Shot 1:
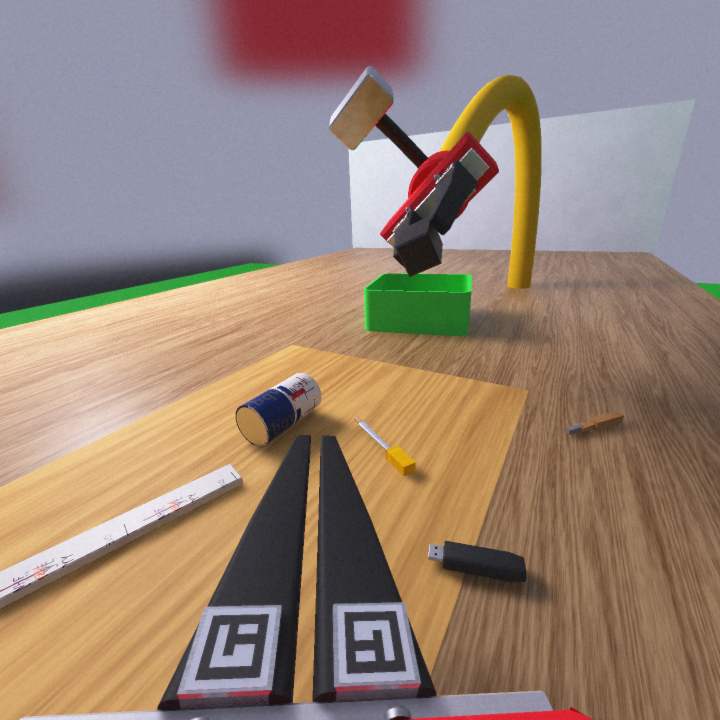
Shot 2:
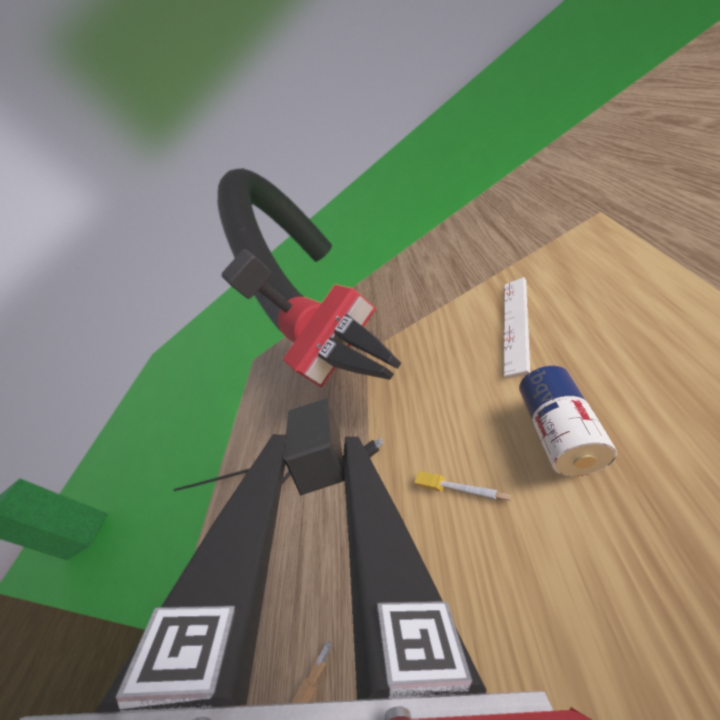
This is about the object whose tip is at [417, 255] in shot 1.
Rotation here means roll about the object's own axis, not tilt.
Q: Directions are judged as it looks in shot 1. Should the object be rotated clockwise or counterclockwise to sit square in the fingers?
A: Counterclockwise
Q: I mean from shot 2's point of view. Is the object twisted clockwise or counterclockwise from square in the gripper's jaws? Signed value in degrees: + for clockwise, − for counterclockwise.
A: -21
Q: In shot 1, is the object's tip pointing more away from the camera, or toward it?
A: Toward
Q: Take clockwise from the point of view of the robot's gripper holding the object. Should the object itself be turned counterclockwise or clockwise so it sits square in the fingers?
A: Clockwise
